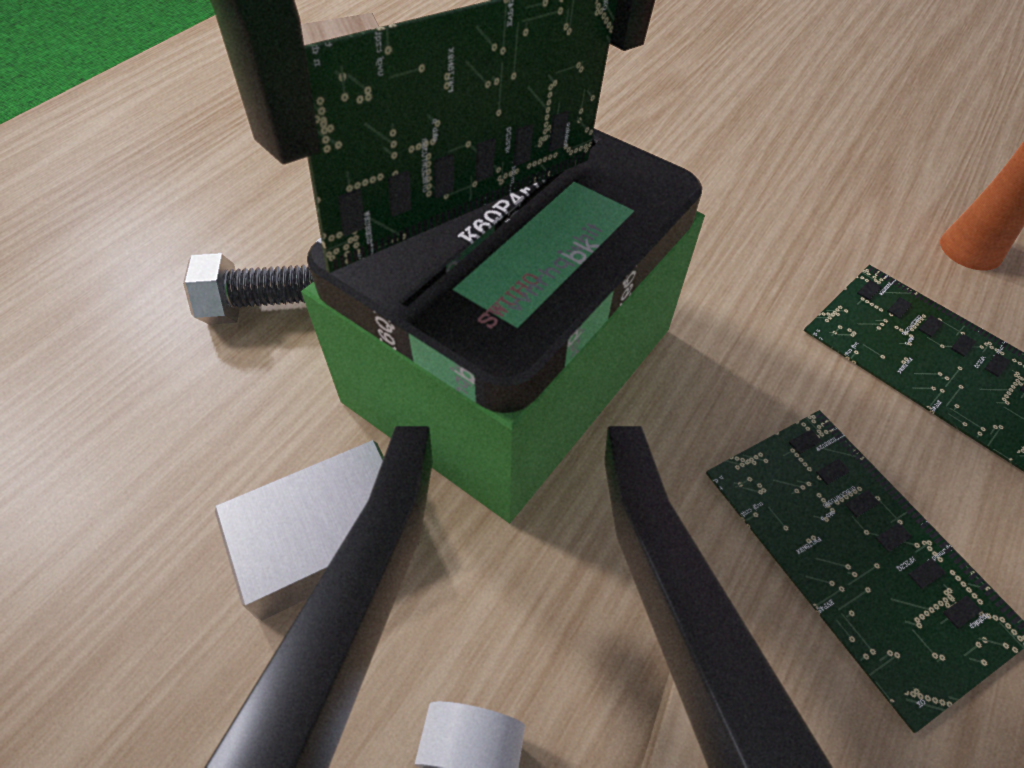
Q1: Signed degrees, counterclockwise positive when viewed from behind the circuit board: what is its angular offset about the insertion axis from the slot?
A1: -11
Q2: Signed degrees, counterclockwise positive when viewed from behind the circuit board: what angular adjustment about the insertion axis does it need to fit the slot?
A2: +11
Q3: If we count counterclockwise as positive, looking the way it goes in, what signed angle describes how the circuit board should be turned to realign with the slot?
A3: 11°
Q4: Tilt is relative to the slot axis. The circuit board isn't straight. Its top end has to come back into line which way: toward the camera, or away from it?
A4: toward
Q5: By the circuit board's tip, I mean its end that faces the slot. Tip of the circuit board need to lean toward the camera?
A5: No
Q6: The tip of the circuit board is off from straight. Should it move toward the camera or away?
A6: away
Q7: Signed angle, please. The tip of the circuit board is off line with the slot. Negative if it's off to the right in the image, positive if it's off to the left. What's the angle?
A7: 4°
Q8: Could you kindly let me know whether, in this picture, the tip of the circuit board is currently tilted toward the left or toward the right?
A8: The tip is tilted toward the left.
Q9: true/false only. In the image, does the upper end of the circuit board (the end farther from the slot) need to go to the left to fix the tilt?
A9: true
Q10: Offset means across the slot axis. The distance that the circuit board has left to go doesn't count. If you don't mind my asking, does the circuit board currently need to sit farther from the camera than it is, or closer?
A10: farther
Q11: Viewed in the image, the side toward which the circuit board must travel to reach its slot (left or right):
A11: Right
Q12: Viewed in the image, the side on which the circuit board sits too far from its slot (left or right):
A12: Left
